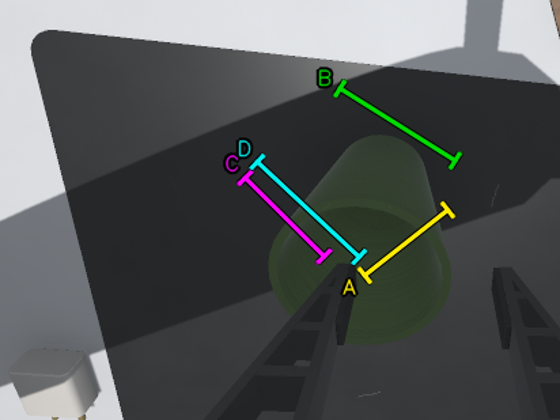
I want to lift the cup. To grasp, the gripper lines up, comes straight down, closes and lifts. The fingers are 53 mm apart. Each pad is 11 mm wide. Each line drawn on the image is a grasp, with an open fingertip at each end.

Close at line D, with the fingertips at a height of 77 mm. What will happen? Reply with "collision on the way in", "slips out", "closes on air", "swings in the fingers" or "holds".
holds
